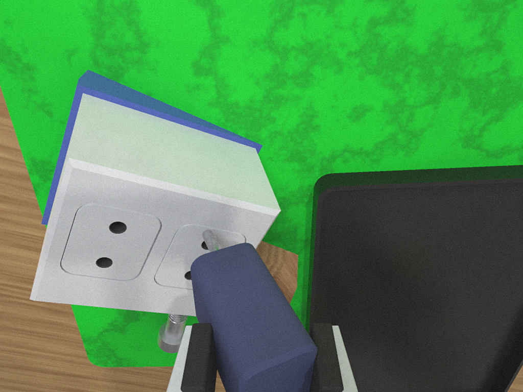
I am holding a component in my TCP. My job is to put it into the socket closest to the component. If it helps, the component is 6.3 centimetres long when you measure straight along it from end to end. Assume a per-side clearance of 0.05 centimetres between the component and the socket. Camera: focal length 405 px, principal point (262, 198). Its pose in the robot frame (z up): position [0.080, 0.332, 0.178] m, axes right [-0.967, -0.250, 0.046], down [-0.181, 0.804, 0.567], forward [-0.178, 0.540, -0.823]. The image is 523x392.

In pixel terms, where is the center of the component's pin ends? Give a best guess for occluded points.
(208, 250)
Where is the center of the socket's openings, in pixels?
(200, 260)
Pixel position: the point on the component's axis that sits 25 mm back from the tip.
(231, 296)
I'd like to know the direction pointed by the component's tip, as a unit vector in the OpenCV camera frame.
[-0.42, -0.56, 0.72]
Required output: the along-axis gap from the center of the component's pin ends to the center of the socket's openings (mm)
3.2
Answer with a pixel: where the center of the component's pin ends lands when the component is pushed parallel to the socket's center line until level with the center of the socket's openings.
(207, 245)
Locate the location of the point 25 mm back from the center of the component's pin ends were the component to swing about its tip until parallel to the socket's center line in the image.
(217, 302)
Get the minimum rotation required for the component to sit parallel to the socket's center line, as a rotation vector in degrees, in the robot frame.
[-5, 10, -2]
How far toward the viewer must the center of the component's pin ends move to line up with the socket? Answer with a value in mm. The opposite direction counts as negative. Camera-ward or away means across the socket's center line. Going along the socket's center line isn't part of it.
-8.1
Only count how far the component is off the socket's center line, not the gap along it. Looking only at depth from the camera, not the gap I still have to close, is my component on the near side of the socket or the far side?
It's on the near side.
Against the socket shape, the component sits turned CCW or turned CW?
CCW
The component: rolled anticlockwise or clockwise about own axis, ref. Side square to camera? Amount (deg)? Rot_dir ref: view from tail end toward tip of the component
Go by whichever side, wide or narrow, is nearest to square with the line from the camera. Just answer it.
15° clockwise
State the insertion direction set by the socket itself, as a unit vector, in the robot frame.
[0.20, -0.04, -0.98]
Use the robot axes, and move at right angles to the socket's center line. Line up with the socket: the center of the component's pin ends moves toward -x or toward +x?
+x
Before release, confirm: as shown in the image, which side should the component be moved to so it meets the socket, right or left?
Left
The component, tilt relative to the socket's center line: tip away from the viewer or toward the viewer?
Away
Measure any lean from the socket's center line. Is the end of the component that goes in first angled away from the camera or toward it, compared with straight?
away
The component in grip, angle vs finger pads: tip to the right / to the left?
Left
